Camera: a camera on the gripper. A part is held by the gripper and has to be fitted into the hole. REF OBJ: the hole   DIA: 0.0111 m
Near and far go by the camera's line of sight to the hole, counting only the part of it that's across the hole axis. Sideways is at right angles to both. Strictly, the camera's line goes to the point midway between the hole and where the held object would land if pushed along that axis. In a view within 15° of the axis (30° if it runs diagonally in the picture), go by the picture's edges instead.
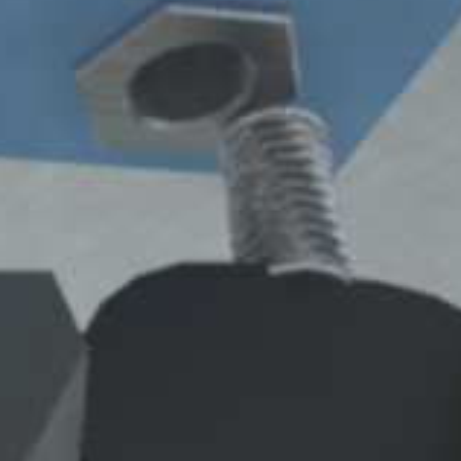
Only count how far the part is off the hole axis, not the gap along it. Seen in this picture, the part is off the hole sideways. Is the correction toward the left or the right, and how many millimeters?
Toward the left, 6 mm
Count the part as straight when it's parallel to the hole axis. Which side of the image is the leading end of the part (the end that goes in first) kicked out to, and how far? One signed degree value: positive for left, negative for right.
-3°
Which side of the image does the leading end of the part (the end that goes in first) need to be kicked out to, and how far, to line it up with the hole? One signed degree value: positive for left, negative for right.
3°
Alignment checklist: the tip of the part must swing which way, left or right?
left
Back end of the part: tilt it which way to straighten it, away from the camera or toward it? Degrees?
Away from the camera, 4°
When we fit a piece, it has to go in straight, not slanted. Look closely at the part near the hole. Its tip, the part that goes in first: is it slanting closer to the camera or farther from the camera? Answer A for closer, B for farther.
B
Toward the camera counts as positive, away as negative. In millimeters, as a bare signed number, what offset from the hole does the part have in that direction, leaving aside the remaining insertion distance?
-8
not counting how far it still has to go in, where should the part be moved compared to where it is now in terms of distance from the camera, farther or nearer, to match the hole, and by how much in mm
nearer, 8 mm
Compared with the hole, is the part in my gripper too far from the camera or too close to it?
It's too far from the camera.
